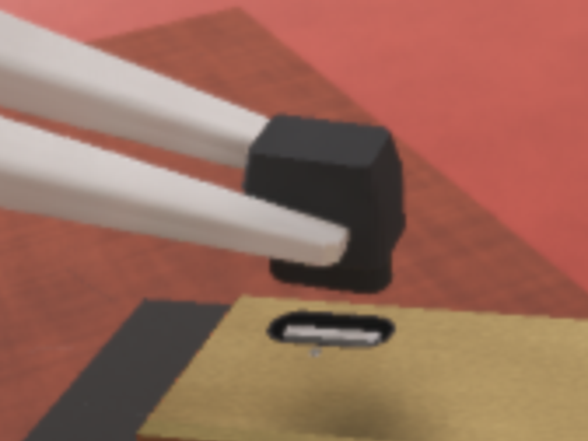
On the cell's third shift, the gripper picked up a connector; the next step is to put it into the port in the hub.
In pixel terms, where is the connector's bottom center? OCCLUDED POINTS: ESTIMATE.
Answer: (331, 275)
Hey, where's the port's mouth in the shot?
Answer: (330, 329)
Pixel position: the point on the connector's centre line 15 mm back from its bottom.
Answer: (324, 194)
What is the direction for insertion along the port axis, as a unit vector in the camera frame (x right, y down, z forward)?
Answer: [0.06, 0.88, 0.48]
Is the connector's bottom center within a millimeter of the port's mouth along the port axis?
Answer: no
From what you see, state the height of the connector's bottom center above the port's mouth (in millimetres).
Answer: 12.2
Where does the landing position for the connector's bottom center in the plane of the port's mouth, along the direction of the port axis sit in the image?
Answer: (340, 341)
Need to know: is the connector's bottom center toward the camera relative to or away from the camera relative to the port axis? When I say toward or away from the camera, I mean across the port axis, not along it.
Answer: toward
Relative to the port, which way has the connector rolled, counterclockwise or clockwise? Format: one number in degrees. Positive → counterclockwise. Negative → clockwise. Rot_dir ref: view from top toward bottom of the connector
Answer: 0
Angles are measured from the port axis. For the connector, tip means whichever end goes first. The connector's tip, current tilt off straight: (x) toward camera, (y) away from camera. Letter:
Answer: y
